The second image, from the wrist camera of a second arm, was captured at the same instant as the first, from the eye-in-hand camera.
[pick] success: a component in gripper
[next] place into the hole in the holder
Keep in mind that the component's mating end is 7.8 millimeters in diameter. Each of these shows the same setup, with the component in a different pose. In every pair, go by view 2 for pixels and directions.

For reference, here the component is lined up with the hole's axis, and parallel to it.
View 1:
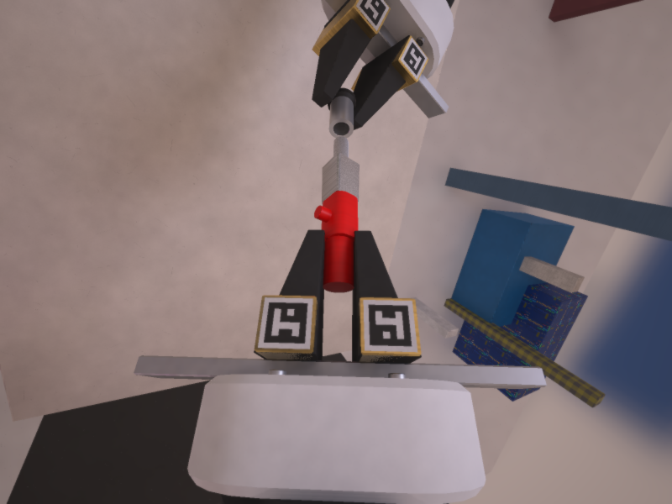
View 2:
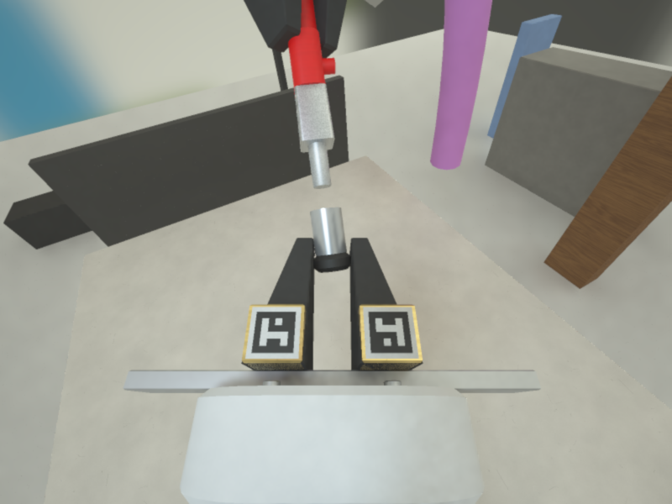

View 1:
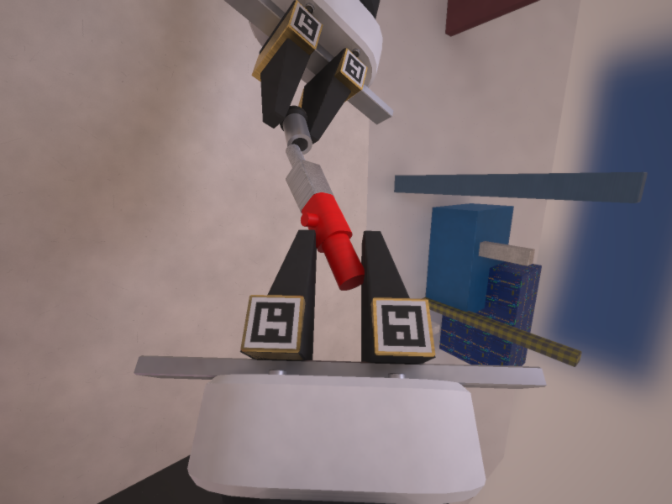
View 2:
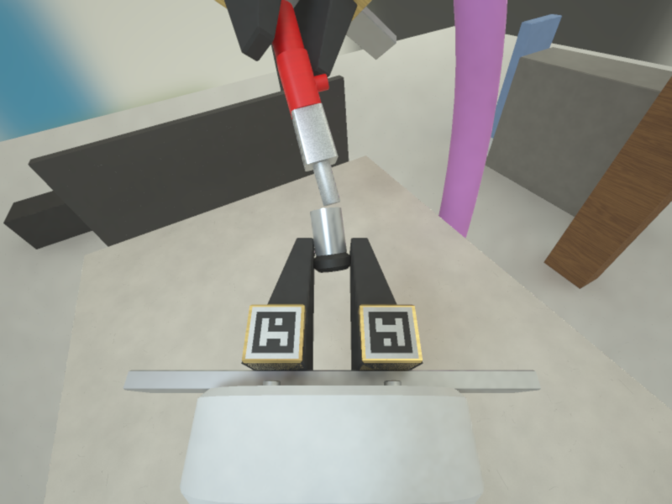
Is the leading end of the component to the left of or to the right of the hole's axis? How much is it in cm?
0.32 cm right

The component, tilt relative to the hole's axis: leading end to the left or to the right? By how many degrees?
8.2° right

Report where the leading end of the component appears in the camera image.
(332, 204)

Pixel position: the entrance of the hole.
(325, 210)

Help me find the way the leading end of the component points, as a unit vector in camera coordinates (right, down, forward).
[0.27, 0.96, 0.08]
